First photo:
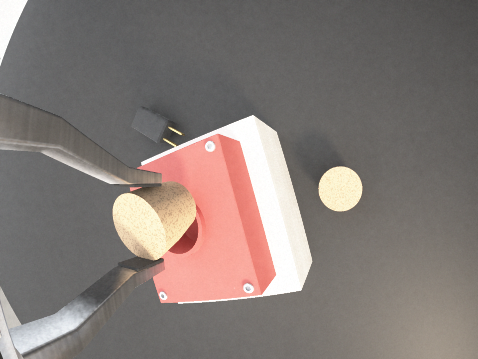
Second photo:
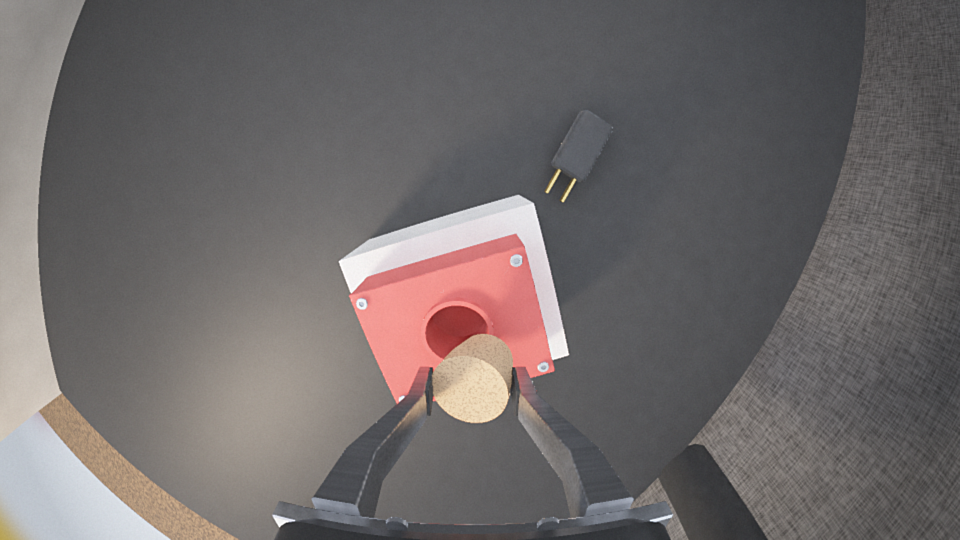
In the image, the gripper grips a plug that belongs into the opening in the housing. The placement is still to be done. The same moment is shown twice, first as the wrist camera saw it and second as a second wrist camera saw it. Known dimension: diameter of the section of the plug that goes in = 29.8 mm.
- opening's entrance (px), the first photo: (174, 227)
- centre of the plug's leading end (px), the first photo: (175, 204)
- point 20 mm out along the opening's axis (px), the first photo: (151, 233)
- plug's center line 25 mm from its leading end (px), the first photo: (142, 225)
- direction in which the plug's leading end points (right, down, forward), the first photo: [0.39, -0.28, 0.88]
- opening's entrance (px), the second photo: (457, 334)
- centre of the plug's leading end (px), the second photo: (486, 358)
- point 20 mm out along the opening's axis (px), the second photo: (455, 355)
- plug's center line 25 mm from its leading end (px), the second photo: (470, 386)
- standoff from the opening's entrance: 9.6 mm
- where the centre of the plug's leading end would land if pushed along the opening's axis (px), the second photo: (485, 348)
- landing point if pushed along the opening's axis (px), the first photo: (185, 203)
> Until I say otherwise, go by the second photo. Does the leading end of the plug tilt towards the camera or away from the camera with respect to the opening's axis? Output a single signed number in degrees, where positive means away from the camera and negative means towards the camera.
+2
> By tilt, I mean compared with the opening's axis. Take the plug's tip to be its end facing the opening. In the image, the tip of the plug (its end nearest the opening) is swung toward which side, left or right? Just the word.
right
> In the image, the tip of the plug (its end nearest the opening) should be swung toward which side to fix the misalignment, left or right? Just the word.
left
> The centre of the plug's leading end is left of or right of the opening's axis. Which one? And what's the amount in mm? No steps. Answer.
right, 13.7 mm
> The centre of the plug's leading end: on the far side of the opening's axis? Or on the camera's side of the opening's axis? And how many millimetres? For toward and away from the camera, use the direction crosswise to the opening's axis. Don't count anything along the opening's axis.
far side, 7.5 mm
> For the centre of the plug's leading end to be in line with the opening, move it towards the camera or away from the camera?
towards
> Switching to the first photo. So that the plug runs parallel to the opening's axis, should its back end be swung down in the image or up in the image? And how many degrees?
up, 15°
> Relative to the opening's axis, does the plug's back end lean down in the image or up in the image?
down
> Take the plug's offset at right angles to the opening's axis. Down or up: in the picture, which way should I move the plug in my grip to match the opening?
down
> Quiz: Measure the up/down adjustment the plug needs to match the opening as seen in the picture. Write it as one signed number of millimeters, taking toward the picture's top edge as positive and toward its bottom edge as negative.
-11.5 mm
